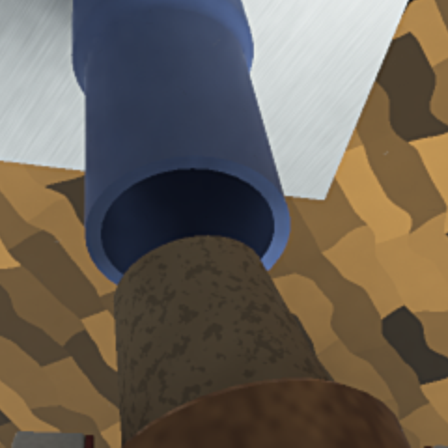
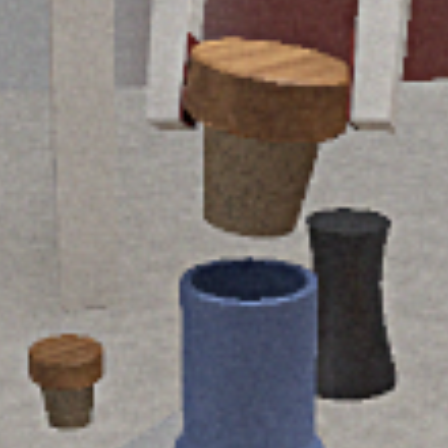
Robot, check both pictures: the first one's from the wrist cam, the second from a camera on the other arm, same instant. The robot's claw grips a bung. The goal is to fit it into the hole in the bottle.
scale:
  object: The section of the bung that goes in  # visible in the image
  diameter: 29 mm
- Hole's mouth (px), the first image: [187, 233]
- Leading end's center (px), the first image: [190, 291]
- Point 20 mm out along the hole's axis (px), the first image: [202, 341]
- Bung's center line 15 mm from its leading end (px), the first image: [217, 385]
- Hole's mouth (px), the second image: [249, 279]
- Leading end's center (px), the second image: [249, 220]
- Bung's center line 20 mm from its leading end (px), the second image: [260, 145]
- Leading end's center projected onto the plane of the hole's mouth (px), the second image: [249, 274]
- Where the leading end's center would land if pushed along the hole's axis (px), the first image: [180, 216]
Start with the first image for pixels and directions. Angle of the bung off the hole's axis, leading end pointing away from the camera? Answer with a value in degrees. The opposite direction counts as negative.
-1.2
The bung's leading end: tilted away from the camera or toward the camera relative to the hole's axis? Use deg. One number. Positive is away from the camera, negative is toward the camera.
-1.2
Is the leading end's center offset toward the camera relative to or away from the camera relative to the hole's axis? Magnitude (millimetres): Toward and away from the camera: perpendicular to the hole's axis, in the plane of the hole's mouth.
Toward, 4.1 mm
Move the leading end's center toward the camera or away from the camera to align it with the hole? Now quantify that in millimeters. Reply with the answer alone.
Away, 4.1 mm
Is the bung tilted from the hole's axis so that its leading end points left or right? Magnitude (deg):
Left, 8.0°
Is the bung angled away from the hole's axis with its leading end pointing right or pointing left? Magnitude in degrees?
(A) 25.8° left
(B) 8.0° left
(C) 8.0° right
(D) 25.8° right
B
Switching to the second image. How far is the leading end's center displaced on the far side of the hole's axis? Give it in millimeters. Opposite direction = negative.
4.2
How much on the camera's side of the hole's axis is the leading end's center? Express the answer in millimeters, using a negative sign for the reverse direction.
-4.2
